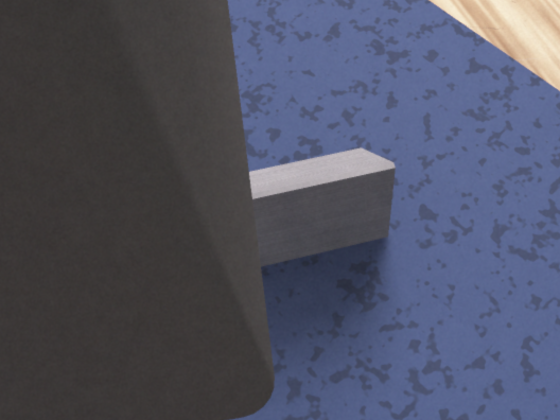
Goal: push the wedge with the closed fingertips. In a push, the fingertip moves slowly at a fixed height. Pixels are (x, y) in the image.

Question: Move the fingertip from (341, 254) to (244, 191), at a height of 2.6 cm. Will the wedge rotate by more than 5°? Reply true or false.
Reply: true
